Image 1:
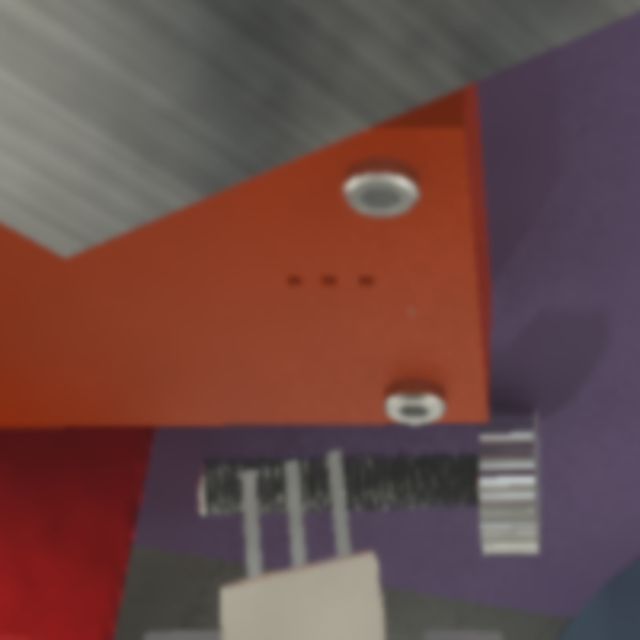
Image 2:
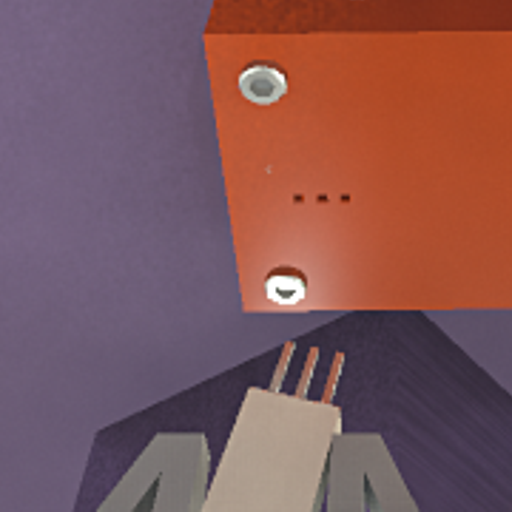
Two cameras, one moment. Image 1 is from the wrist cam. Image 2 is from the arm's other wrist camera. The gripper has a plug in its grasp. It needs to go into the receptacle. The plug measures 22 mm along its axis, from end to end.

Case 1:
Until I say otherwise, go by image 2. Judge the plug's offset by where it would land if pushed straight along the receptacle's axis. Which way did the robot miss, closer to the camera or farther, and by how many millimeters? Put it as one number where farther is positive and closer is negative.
+5 mm
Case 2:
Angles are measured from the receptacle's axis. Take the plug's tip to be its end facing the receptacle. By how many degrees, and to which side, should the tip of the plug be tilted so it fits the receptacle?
12° to the left
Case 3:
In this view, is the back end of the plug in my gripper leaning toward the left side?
Yes
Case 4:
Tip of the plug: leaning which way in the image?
Right
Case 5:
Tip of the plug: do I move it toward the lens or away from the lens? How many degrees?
Toward the lens, 3°
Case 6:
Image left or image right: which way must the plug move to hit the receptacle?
Image left
